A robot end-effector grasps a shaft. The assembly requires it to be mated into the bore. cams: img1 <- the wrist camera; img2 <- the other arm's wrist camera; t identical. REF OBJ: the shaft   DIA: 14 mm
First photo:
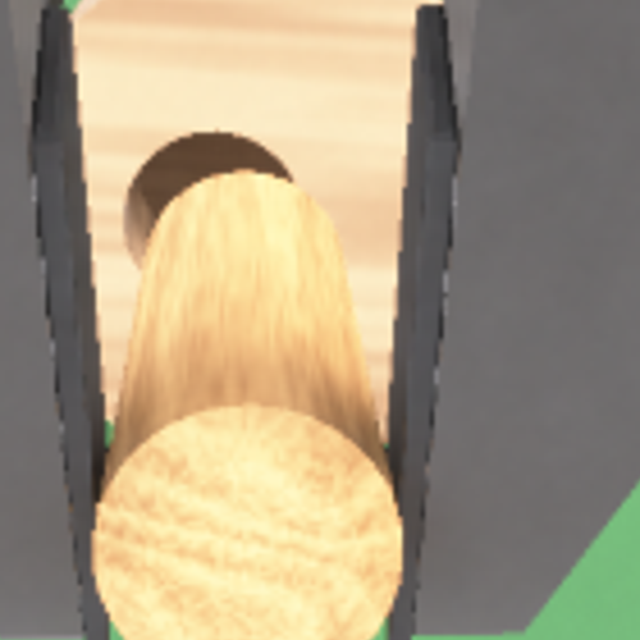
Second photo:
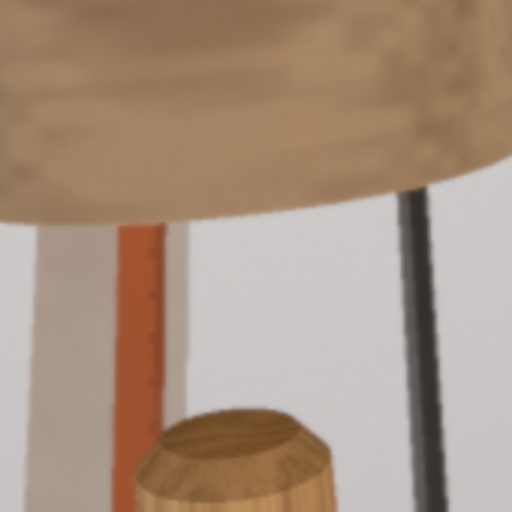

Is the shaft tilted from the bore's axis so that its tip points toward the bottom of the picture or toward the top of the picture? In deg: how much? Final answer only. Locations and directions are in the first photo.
0°
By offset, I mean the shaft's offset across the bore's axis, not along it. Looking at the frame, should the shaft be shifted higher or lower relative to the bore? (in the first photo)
Lower
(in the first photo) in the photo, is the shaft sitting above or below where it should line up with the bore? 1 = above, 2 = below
1
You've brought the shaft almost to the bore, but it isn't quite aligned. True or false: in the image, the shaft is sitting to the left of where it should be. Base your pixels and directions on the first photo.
False
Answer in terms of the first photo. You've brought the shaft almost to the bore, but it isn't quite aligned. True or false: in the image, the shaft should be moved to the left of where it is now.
True
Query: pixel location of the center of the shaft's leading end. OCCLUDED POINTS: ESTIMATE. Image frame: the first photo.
[244, 264]
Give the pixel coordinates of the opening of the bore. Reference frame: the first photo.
[213, 221]
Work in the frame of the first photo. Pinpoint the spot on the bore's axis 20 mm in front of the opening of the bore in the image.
[210, 281]
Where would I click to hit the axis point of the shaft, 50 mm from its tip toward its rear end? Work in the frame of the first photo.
[247, 500]
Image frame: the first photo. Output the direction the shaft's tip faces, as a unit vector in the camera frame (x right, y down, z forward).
[-0.02, -0.31, 0.95]
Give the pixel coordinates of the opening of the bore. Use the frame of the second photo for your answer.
[173, 162]
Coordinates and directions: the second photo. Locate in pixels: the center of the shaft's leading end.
[230, 432]
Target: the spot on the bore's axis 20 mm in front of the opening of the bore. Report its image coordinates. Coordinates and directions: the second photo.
[200, 446]
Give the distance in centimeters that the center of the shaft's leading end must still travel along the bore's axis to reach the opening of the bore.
1.88 cm
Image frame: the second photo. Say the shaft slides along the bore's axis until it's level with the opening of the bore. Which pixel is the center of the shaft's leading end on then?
[203, 162]
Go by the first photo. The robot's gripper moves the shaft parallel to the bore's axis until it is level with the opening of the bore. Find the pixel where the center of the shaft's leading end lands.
[243, 209]
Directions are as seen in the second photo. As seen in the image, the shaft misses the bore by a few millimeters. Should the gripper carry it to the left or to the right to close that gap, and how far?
To the left, 2.2 mm
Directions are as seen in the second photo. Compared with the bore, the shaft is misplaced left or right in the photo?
Right
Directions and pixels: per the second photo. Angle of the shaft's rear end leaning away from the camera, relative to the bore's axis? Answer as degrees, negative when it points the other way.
0
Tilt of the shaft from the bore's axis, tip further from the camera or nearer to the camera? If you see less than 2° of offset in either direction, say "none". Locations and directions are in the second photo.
none
